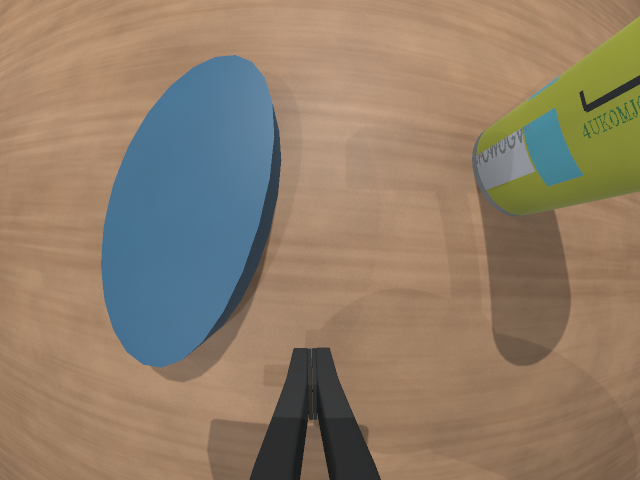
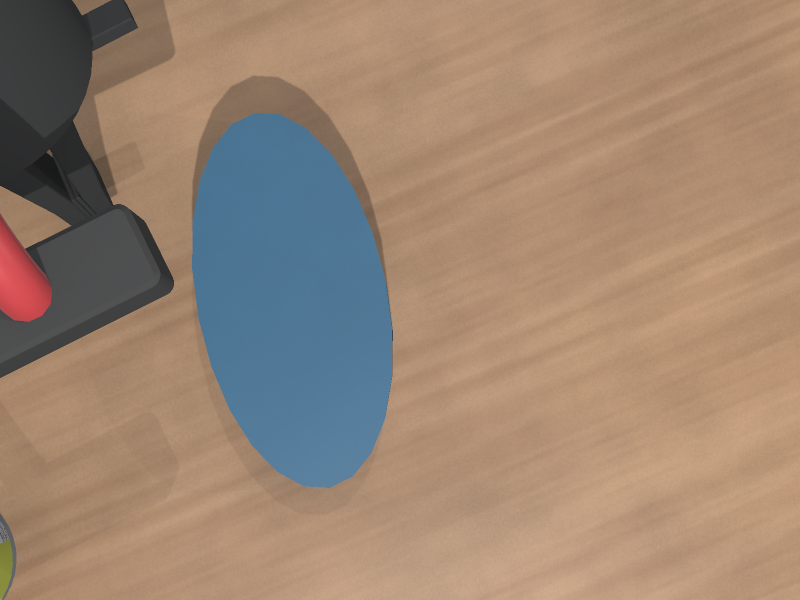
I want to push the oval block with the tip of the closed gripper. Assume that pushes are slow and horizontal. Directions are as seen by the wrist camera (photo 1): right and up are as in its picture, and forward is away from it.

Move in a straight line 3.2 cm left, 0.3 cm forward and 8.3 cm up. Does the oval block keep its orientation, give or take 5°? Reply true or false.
false

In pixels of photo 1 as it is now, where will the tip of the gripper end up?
(237, 175)

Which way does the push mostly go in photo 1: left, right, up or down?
up

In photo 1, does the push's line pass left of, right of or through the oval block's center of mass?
Right of it
